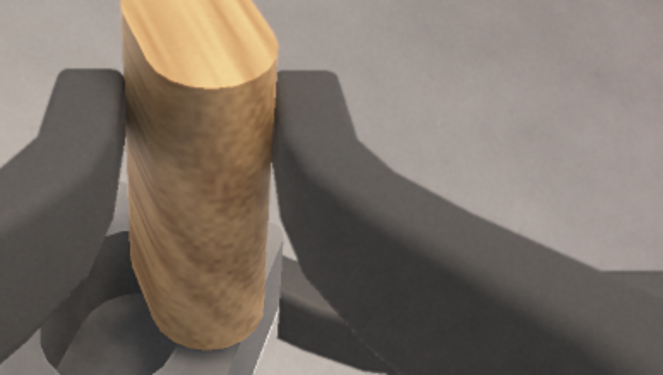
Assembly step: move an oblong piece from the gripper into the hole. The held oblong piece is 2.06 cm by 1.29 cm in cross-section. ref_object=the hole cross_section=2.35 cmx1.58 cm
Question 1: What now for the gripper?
Twist the oblong piece 40° clockwise, as seen from its tail end. Move the oblong piece 8.4 mm to the left and 1.4 mm nearer to the camera. Then guide it straight in.

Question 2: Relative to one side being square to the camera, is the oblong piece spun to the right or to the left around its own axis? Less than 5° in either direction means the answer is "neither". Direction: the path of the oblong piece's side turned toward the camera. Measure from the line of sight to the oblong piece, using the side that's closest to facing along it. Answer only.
right

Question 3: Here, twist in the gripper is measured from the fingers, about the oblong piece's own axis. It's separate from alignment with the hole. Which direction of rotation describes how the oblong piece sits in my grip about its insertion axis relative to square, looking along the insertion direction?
Counterclockwise

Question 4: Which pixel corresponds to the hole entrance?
(123, 303)

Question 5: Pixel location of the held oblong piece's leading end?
(195, 277)

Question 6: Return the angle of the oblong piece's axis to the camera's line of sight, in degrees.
41°

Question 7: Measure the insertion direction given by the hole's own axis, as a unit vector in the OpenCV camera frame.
[0.00, 0.84, 0.55]

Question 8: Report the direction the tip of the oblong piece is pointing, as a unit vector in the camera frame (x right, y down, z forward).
[0.00, 0.84, 0.55]

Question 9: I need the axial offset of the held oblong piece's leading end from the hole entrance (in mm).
2.5 mm

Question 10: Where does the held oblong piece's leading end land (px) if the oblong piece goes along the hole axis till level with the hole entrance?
(195, 292)

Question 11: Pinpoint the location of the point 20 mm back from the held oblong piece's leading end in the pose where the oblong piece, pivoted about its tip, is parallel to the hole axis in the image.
(196, 149)

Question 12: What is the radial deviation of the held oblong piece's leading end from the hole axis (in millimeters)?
8.5 mm
